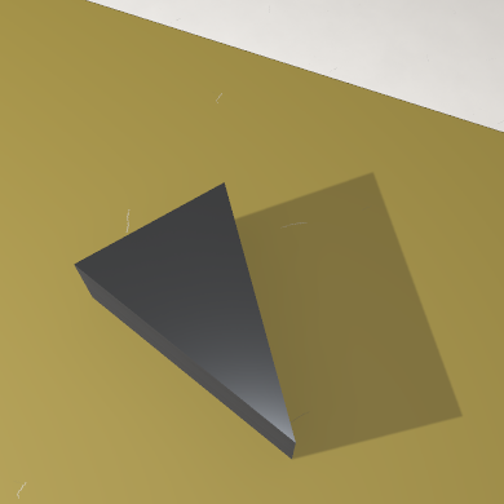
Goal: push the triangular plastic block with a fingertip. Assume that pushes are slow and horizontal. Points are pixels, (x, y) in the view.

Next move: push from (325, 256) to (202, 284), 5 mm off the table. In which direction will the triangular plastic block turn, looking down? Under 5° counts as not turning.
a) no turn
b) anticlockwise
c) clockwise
b
